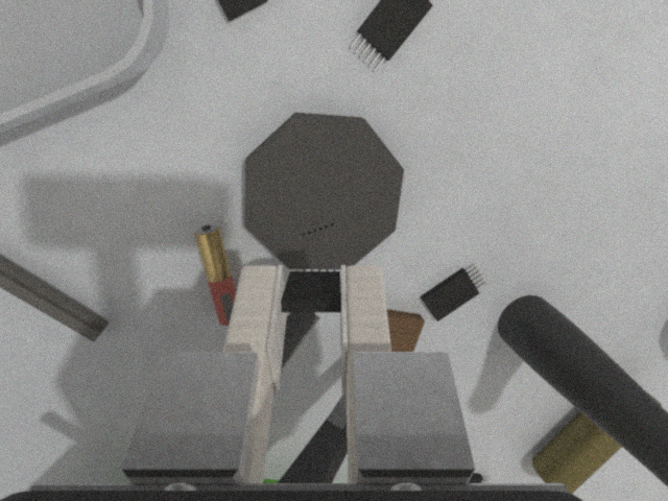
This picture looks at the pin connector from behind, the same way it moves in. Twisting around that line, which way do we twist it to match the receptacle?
Counterclockwise.
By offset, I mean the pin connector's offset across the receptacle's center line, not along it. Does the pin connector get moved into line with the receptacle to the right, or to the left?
right
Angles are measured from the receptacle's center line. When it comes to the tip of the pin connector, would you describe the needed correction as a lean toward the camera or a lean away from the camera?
Toward
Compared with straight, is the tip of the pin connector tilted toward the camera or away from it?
The tip is tilted 9.0° away from the camera.
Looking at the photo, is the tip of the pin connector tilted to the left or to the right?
To the right.
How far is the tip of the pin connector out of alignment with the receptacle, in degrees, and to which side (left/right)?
7.1 degrees, right
